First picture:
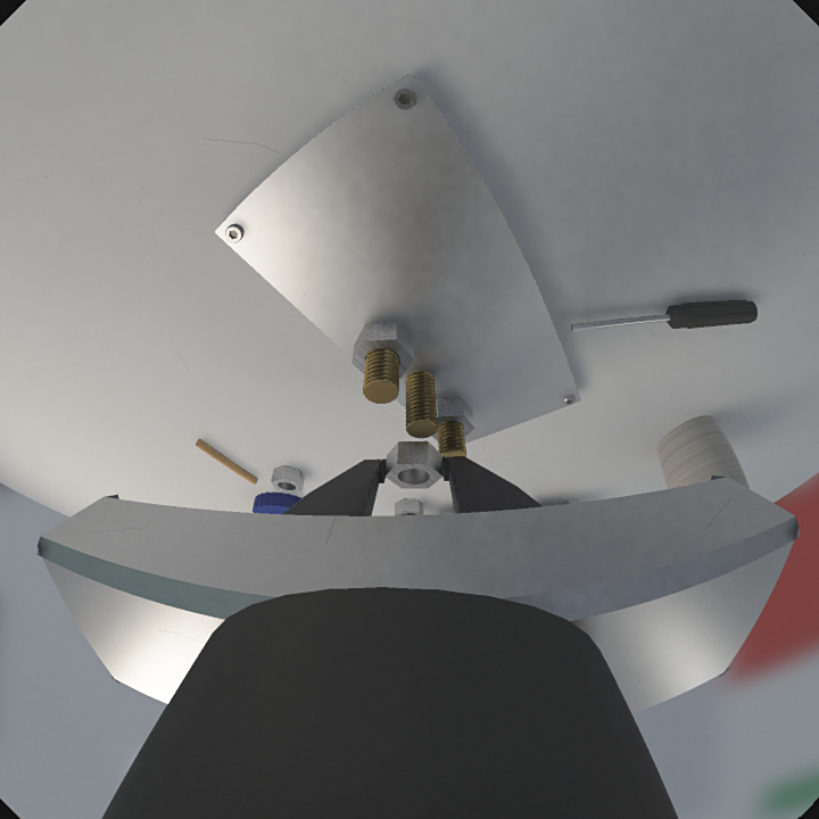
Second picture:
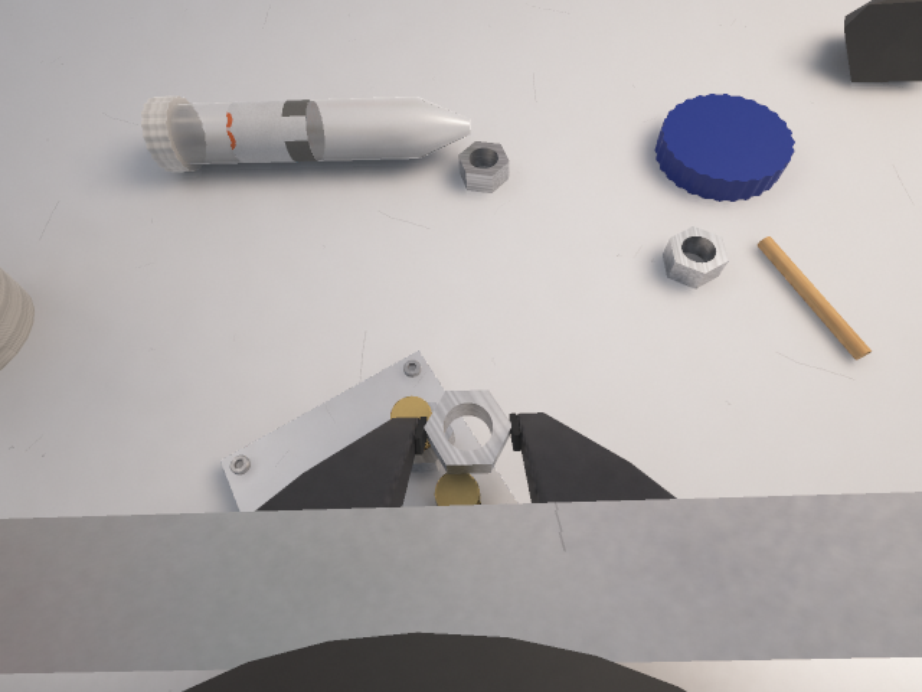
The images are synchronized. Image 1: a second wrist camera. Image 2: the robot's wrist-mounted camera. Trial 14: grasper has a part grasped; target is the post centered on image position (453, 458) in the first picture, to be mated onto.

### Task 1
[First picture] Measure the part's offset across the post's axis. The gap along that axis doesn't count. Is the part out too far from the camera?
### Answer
No
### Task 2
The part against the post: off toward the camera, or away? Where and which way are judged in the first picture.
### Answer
toward the camera
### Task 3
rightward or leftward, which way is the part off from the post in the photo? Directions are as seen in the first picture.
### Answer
leftward
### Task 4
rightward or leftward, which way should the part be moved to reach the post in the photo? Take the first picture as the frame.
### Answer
rightward
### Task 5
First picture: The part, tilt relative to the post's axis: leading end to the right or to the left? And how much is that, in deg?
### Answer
right, 2 deg
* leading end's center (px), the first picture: (414, 454)
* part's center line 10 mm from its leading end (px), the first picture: (413, 476)
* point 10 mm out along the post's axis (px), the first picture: (454, 479)
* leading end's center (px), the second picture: (468, 437)
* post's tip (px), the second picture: (410, 414)
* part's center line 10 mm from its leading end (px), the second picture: (468, 426)
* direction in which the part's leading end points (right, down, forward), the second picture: [0.01, 0.44, 0.90]
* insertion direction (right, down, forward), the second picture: [0.05, 0.47, 0.88]
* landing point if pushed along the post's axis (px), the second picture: (468, 440)
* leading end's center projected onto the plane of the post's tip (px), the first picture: (414, 450)
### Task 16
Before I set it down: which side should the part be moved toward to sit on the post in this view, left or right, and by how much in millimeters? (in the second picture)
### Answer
Left, 13.5 millimeters
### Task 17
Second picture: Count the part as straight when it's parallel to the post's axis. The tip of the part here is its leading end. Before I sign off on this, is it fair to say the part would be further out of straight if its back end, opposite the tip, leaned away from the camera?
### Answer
No
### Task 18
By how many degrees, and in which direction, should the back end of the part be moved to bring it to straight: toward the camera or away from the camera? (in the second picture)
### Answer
2°, away from the camera
